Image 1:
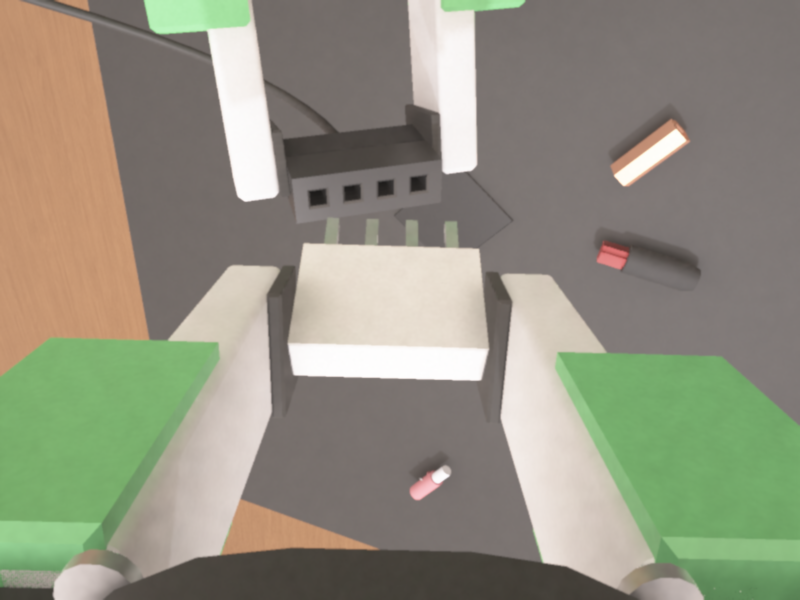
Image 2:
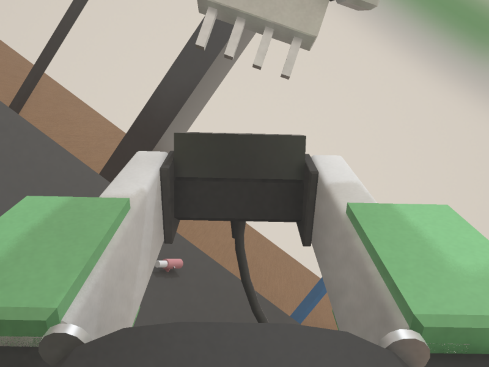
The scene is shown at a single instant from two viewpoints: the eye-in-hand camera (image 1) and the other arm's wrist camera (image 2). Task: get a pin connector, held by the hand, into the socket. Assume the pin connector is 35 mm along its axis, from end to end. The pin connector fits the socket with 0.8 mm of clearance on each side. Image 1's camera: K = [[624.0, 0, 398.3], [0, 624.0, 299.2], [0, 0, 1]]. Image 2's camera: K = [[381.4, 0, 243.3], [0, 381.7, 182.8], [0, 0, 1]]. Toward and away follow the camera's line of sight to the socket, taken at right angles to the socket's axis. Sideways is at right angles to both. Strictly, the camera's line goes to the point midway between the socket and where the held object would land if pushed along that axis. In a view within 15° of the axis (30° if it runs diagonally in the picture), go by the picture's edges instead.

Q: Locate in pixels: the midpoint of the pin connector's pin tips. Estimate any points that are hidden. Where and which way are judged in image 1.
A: (392, 223)

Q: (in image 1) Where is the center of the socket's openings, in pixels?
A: (370, 191)

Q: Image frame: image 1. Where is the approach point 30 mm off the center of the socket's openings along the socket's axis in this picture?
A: (409, 259)

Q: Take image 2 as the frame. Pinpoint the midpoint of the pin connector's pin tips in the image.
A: (242, 62)

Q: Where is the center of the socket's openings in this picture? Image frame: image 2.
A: (240, 133)

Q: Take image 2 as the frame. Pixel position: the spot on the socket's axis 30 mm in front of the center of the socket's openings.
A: (242, 20)

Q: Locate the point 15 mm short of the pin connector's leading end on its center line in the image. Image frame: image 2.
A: (260, 10)

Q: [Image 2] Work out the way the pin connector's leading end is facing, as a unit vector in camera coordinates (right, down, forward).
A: [-0.32, 0.95, -0.07]

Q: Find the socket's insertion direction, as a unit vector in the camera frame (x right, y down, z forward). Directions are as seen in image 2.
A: [-0.02, 0.99, 0.15]

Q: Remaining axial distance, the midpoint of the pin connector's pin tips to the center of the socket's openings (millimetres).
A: 19.0 mm

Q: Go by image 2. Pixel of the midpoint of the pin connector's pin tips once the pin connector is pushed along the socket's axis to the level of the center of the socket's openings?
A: (241, 133)

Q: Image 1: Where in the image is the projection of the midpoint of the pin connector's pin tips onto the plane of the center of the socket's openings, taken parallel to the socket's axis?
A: (368, 184)

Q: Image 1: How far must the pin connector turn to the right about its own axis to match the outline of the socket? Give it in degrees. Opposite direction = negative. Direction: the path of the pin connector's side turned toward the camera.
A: 0.0

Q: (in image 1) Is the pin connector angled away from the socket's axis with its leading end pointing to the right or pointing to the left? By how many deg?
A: Right, 21.1°

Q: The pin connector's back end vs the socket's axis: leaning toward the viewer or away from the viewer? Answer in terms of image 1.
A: Away

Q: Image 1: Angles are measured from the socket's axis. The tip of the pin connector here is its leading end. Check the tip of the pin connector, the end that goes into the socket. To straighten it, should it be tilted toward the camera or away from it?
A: Away from it

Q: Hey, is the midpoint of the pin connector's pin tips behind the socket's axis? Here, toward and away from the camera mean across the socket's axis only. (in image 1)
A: No
